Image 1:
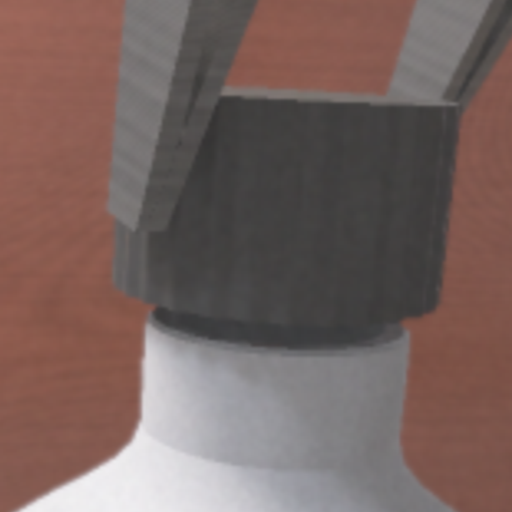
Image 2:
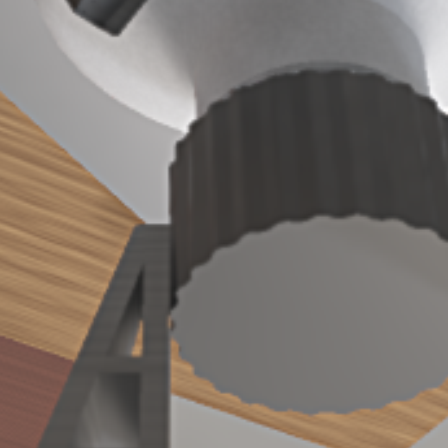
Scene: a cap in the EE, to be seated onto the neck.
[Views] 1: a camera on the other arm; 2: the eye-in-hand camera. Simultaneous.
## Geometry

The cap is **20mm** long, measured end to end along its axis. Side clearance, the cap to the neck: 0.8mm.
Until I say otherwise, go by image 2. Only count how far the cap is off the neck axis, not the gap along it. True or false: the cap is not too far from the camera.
False
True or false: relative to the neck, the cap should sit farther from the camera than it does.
False
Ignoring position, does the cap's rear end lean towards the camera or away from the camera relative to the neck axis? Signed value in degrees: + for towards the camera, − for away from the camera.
0
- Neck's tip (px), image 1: (277, 319)
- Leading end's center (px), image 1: (274, 289)
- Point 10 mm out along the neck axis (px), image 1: (284, 226)
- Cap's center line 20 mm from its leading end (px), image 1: (289, 97)
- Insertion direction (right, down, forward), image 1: [-0.05, 0.97, 0.25]
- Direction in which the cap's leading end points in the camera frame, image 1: [-0.05, 0.97, 0.25]
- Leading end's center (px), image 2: (318, 175)
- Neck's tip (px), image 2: (316, 150)
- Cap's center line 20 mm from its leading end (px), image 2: (332, 318)
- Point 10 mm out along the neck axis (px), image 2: (323, 217)
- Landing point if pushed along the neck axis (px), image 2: (316, 154)
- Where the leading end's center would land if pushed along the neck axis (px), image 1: (272, 318)
